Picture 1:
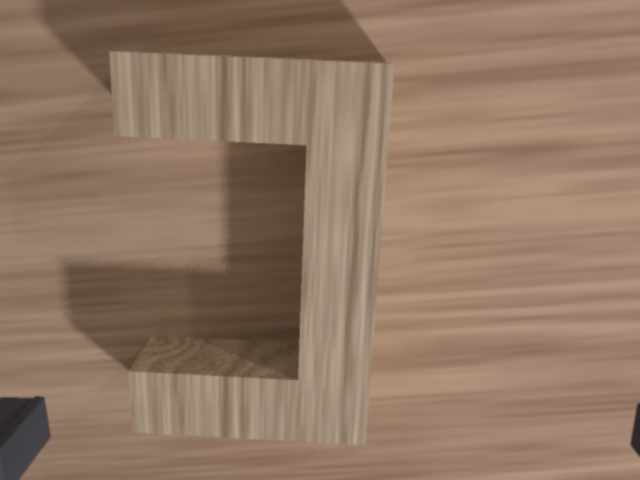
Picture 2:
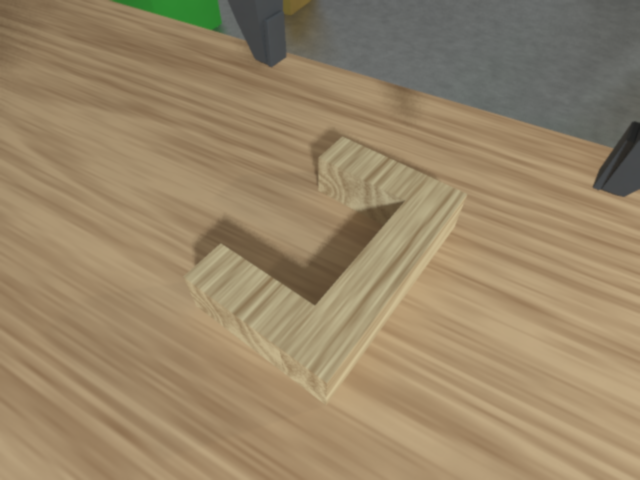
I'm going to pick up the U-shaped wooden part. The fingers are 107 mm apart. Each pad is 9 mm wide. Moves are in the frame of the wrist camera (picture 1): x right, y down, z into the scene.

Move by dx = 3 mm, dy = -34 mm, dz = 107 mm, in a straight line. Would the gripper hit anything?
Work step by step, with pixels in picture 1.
Path of the gripper's tip: (336, 419) to (337, 238)
Height above the table: 105 mm to -8 mm
After 105 mm, a finger hits the table at (493, 233).
Answer: Yes.
